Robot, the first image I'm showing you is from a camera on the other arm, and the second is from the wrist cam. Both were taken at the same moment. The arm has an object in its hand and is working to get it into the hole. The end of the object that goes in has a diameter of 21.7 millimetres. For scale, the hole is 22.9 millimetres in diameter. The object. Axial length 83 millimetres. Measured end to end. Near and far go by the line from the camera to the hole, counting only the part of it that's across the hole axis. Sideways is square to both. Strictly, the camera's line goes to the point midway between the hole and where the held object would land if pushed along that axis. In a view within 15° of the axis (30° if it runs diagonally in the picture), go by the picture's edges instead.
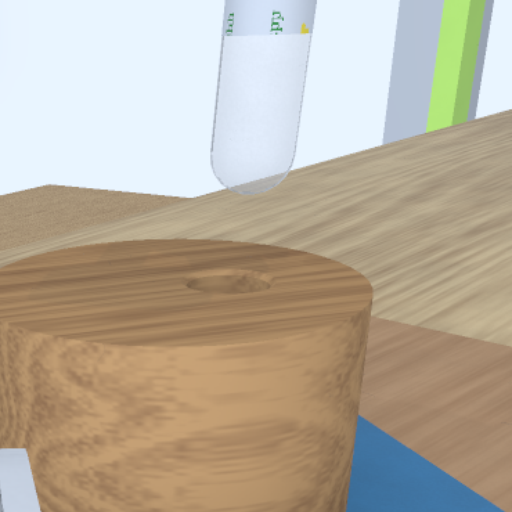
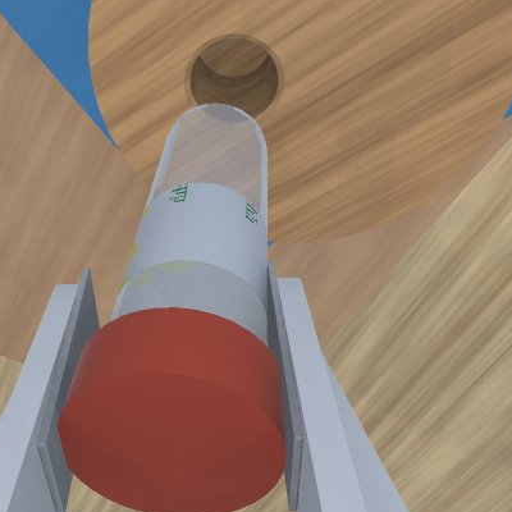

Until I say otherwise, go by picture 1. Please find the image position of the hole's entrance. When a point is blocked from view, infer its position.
[228, 280]

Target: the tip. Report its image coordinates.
[247, 193]

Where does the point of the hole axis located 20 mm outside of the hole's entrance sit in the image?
[232, 211]

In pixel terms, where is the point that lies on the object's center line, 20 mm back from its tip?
[256, 118]

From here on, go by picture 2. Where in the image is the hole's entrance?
[234, 84]

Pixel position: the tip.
[219, 133]

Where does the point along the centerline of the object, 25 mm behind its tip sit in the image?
[210, 190]

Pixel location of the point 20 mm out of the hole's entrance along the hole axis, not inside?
[234, 115]

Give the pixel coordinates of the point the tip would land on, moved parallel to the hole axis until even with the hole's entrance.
[220, 92]

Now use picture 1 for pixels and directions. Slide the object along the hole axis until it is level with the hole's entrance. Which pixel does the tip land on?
[242, 279]

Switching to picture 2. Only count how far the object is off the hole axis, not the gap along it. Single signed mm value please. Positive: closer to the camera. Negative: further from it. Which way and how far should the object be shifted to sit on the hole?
2.2

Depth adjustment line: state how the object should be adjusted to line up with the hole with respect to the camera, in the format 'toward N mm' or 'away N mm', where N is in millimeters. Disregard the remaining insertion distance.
toward 2.2 mm

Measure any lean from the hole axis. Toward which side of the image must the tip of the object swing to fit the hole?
Left

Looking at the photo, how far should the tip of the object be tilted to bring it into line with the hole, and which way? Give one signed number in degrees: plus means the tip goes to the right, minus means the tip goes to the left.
-3.0°
